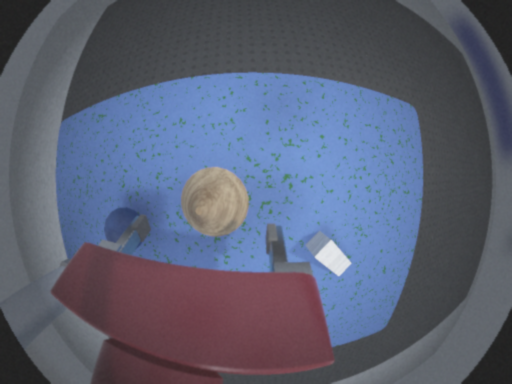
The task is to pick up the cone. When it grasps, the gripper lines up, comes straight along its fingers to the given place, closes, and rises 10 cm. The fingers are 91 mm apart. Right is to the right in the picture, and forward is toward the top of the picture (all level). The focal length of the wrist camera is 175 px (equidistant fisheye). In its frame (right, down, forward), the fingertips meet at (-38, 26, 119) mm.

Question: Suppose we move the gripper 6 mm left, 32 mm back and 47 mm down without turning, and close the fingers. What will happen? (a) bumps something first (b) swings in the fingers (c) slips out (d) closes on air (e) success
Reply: d

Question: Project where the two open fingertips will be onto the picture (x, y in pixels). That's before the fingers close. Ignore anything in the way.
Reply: (170, 240) and (255, 247)

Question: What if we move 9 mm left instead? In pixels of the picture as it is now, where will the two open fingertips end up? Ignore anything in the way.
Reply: (139, 221) and (252, 231)
